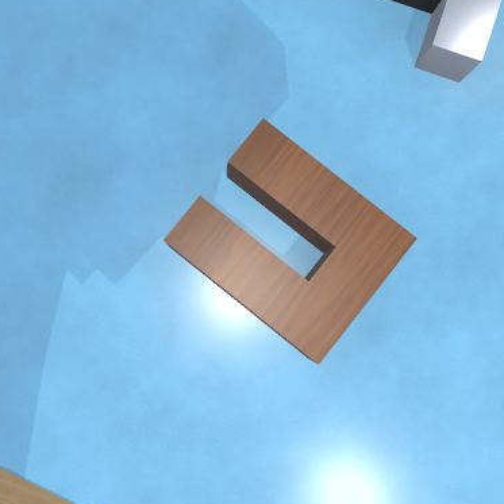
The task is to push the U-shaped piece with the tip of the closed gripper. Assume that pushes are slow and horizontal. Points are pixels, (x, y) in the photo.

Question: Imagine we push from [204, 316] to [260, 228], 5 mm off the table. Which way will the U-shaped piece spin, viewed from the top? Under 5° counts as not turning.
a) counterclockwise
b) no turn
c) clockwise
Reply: c
